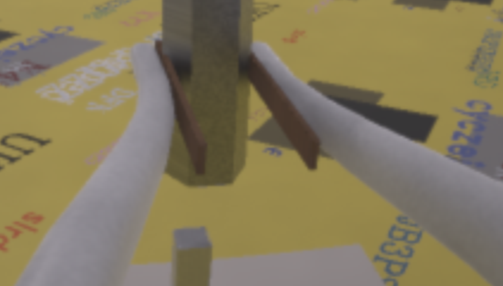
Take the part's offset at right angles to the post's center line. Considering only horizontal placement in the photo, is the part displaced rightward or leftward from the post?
It's displaced rightward.
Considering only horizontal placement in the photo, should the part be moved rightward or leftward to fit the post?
It should be moved leftward.
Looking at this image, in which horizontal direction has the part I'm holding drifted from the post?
To the right.
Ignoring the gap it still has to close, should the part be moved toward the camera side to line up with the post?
Yes
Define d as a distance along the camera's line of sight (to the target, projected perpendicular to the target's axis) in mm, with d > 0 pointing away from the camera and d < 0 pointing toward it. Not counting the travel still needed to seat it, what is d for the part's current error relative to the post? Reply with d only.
4.2
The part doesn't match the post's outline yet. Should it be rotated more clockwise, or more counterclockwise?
It should be rotated more clockwise.
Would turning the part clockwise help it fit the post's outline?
Yes.
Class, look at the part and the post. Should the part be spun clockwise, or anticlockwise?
clockwise
